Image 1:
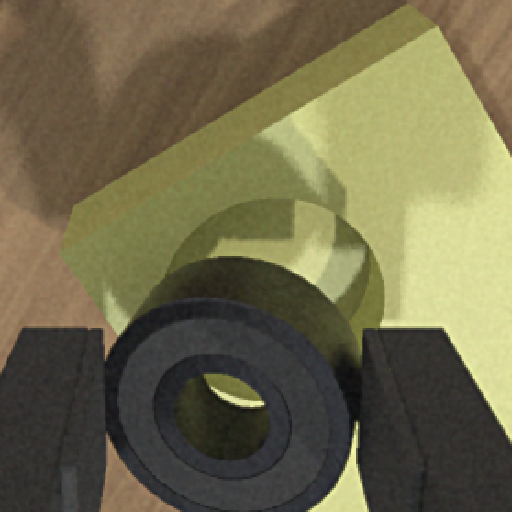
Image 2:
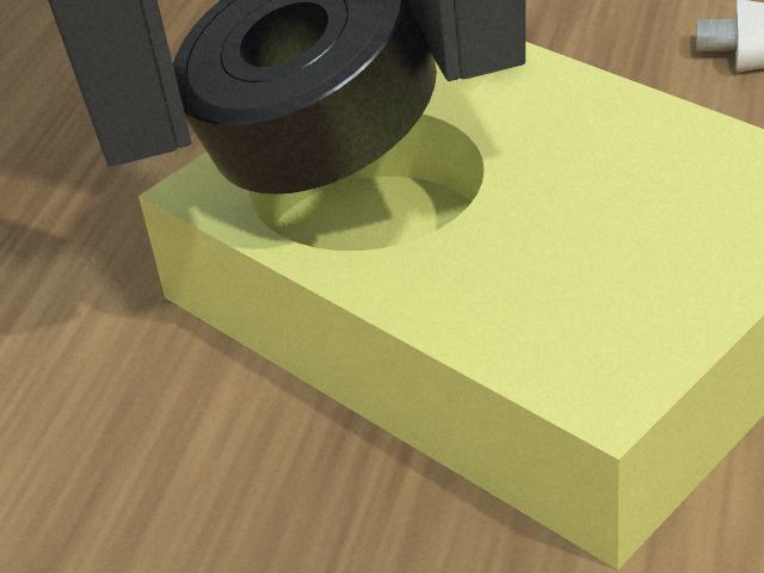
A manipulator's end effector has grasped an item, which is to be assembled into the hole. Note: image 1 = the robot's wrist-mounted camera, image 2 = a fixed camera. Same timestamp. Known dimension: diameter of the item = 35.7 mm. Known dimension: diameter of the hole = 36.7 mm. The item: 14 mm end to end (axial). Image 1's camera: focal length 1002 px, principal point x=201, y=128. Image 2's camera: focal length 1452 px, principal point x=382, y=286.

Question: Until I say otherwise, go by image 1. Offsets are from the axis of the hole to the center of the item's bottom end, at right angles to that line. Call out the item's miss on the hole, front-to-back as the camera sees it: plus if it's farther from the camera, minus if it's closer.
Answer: +1.5 mm

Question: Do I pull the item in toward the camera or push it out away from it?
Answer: Pull it in toward the camera, 1.5 mm.

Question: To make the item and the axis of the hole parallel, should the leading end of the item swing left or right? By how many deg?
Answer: 16 deg left

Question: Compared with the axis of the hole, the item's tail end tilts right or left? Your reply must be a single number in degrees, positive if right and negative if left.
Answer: -16

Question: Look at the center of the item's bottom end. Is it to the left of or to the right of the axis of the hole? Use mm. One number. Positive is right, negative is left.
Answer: -5.8

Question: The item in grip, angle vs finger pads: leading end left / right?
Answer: Right
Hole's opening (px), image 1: x=273, y=303
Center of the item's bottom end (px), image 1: x=244, y=366
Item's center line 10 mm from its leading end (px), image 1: x=227, y=403
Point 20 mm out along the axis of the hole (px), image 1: x=284, y=365
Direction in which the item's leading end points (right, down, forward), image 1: [0.27, -0.29, 0.92]
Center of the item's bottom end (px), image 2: x=321, y=105
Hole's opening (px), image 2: x=365, y=175
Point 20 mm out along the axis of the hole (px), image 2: x=351, y=65
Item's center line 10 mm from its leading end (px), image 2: x=294, y=53
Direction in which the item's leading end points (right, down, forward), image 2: [0.36, 0.64, 0.68]
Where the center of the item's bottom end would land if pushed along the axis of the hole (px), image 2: x=334, y=192
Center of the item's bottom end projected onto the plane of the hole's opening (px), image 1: x=239, y=316

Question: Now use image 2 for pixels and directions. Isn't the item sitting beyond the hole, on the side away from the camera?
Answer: No

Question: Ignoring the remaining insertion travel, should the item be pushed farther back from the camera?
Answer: Yes.
